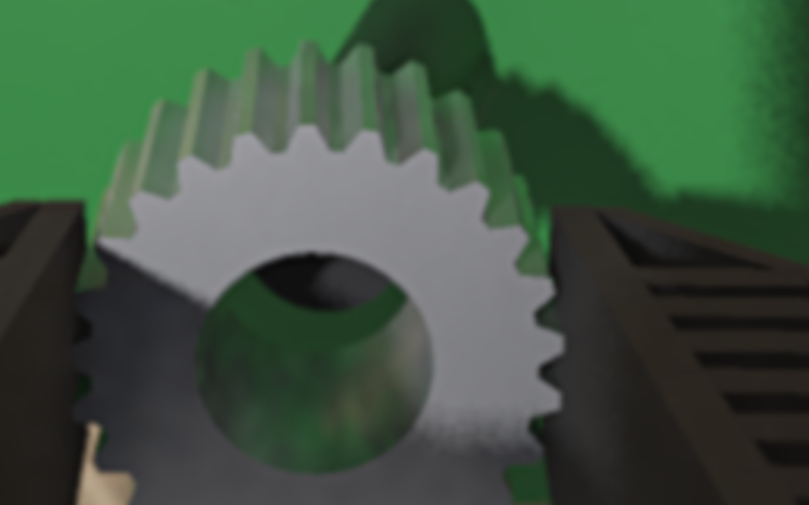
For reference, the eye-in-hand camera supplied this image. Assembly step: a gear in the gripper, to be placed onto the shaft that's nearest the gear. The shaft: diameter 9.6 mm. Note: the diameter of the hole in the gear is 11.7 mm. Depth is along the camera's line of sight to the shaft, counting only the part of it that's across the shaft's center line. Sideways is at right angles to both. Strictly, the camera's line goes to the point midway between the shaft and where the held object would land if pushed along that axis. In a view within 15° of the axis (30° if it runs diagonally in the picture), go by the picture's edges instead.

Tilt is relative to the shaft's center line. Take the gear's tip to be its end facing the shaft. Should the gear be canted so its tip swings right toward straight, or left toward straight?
Right
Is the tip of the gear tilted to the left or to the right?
The tip is tilted to the left.
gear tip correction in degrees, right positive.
9
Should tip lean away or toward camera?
toward
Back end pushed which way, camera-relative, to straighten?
Away from the camera.
